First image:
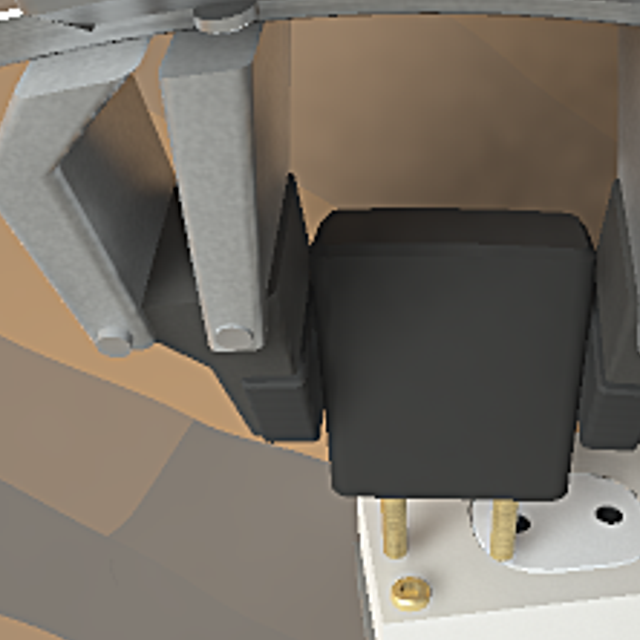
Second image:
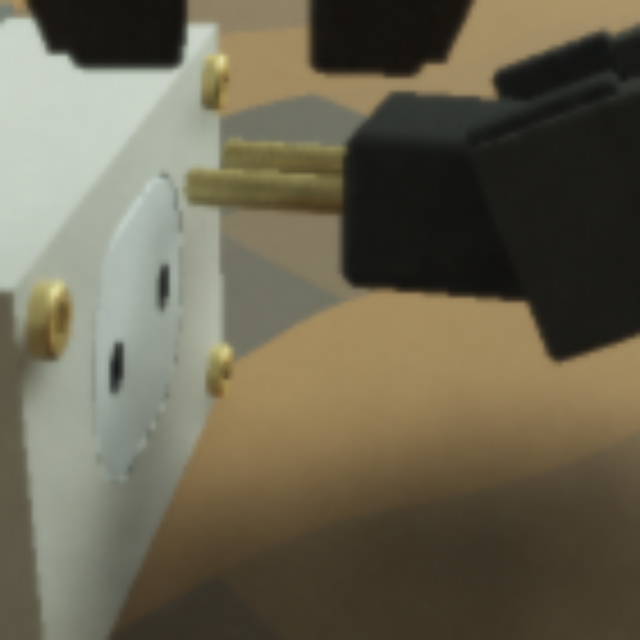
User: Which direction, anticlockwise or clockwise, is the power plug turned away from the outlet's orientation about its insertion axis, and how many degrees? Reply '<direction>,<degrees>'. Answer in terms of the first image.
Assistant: clockwise,11.2
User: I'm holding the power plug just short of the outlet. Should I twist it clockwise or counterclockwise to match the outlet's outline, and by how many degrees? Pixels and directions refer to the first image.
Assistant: Counterclockwise, 11.2 degrees.
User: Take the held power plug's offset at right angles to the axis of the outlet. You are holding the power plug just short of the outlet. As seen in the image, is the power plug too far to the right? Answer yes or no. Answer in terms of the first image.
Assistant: No
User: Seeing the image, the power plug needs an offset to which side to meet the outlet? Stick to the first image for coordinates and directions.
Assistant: The right
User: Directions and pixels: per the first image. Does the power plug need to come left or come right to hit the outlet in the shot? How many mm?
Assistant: Right, 20.7 mm
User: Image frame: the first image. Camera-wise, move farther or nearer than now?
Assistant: Farther
